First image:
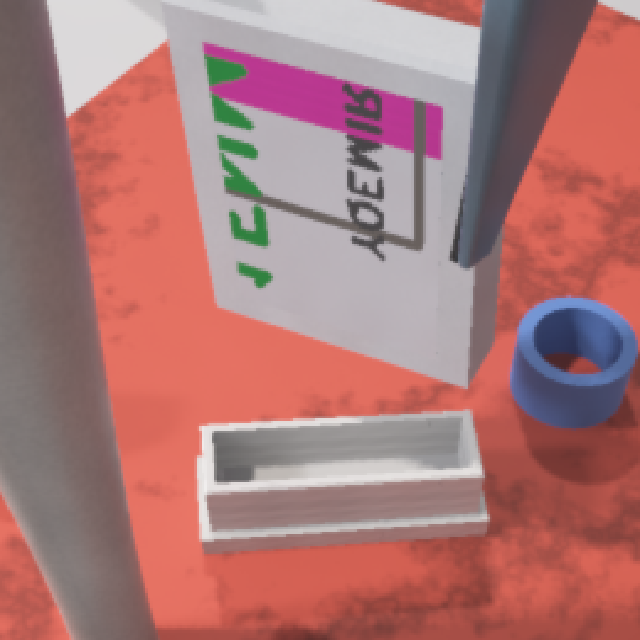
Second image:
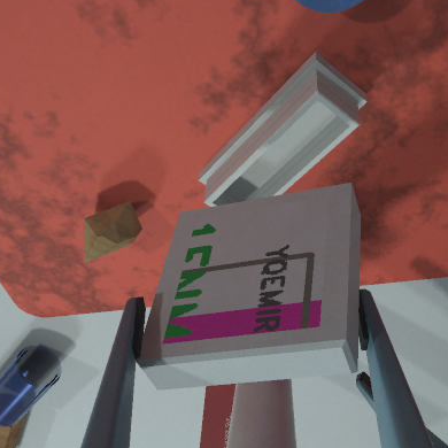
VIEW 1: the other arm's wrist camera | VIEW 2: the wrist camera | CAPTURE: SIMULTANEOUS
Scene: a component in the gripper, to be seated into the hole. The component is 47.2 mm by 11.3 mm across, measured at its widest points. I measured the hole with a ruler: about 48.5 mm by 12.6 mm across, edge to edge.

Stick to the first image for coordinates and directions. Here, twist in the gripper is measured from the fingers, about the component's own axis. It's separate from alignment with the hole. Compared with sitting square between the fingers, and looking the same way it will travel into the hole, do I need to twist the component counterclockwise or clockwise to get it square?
clockwise

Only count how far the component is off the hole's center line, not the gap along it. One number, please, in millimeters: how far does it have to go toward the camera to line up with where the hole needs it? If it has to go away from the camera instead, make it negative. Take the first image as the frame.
+4.5 mm

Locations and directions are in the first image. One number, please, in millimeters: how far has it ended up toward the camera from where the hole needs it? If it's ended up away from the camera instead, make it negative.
-4.5 mm

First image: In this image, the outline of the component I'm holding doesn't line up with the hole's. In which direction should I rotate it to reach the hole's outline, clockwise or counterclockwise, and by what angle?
Counterclockwise, 32.6°.

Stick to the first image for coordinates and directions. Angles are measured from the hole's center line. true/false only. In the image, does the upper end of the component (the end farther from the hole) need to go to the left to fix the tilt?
false

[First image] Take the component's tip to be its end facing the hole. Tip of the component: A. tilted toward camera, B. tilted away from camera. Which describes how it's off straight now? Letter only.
A

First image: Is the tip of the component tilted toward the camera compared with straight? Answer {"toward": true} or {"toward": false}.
{"toward": true}

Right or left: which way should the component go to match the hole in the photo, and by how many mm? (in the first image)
Left, 1.7 mm

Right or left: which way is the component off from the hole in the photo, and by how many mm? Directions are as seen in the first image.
Right, 1.7 mm
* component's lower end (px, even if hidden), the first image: (353, 330)
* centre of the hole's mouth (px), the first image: (342, 449)
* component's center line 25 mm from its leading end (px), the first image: (346, 198)
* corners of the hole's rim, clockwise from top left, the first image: (211, 431), (462, 416), (472, 467), (214, 484)
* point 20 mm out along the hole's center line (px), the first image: (343, 372)
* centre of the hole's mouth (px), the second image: (277, 166)
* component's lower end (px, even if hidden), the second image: (269, 211)
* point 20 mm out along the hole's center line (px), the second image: (276, 211)
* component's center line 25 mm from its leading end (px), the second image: (258, 279)
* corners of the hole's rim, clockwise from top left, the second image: (212, 202), (317, 100), (350, 126), (243, 222)
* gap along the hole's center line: 25.3 mm
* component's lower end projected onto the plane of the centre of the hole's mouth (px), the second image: (271, 154)
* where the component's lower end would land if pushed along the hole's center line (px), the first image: (351, 431)

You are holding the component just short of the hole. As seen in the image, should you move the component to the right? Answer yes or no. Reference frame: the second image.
Yes
